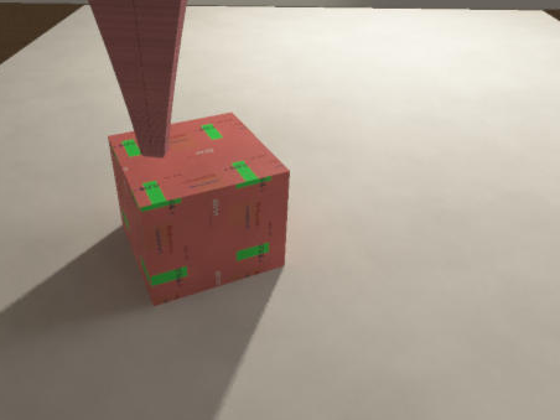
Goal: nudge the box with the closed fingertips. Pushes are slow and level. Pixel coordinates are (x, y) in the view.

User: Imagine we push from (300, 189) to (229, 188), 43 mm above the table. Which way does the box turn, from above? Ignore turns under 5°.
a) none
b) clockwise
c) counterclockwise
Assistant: a

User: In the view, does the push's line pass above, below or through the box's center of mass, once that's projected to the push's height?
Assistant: Through it

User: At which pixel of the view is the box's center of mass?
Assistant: (196, 200)

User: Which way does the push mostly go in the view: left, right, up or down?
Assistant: left
